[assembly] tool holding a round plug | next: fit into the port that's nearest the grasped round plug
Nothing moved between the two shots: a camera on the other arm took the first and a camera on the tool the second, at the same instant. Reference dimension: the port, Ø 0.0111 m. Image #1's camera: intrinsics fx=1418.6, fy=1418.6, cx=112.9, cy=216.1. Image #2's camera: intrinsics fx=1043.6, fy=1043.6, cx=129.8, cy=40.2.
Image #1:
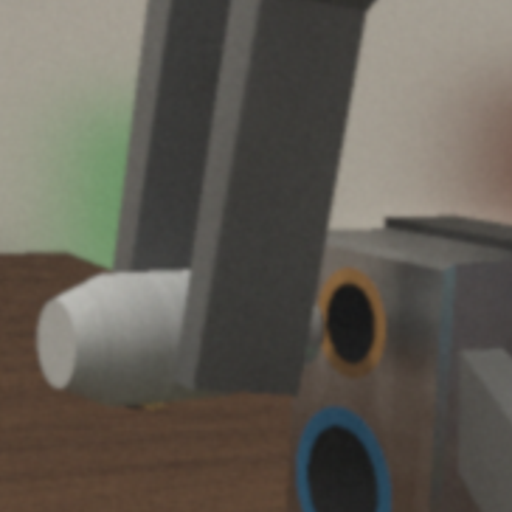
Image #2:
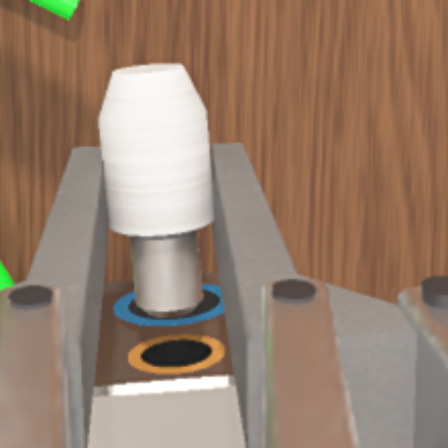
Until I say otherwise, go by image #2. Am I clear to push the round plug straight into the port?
Yes. It's lined up and straight, so push it straight in.
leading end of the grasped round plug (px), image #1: (308, 326)
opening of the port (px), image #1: (350, 323)
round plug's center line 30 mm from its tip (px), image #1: (109, 340)
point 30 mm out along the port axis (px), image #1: (158, 336)
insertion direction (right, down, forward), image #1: [0.88, -0.02, 0.47]
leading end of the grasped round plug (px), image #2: (170, 308)
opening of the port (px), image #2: (176, 353)
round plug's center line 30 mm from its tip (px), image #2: (152, 116)
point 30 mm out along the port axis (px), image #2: (158, 162)
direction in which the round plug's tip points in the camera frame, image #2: [0.09, 0.99, 0.09]
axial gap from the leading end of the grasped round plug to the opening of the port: 0.7 cm
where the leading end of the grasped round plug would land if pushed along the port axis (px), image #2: (174, 353)
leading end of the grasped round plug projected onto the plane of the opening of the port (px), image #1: (351, 323)
